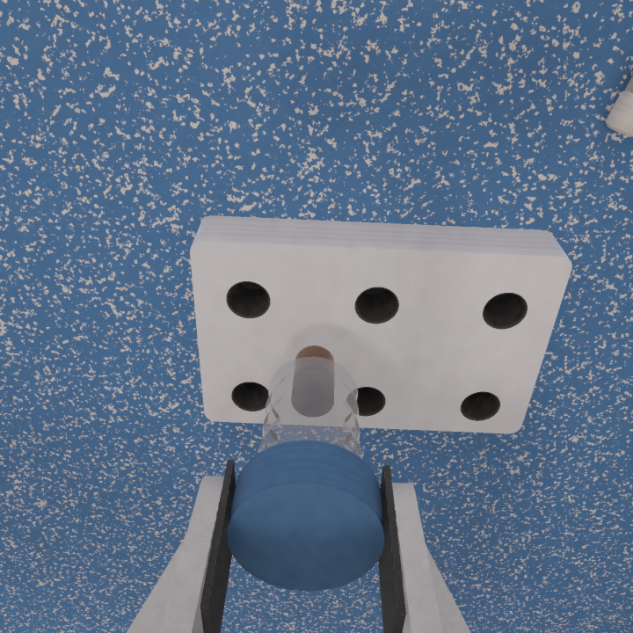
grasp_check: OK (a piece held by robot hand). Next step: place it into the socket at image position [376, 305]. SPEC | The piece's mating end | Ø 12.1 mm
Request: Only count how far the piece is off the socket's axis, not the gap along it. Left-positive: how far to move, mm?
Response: -20 mm

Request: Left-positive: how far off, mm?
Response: 20 mm

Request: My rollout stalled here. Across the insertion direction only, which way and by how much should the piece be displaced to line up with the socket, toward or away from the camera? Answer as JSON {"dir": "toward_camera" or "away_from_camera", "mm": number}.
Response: {"dir": "toward_camera", "mm": 11}

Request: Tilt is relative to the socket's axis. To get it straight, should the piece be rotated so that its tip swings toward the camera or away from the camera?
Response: Toward the camera

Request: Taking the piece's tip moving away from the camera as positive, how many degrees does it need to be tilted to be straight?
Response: -4°

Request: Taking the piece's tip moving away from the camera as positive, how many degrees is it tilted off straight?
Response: 4°
